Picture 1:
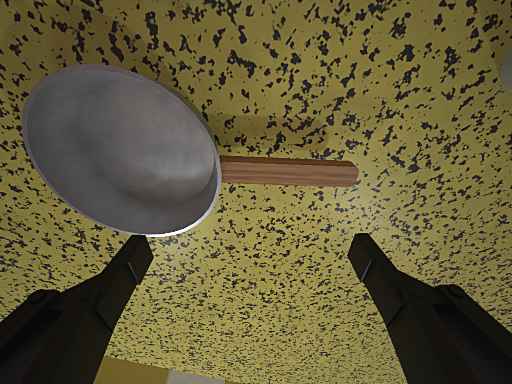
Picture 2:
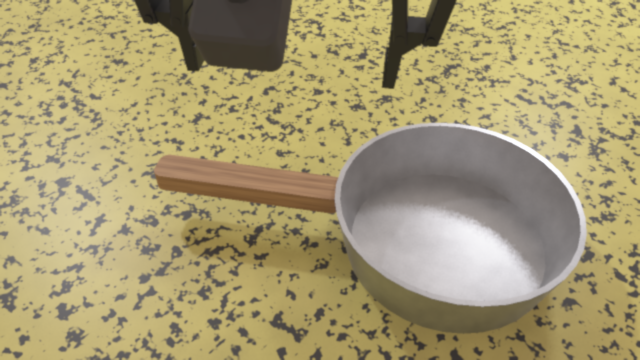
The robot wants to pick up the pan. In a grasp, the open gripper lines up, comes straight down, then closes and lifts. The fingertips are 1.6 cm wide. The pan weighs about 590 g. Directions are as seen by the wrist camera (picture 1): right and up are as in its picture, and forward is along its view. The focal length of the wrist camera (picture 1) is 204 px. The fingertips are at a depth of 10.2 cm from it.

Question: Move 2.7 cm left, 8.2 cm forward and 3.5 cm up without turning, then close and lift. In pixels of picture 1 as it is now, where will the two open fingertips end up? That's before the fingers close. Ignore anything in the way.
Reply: [167, 182] and [278, 182]

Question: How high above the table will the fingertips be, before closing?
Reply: 5.0 cm

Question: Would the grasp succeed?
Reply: No.
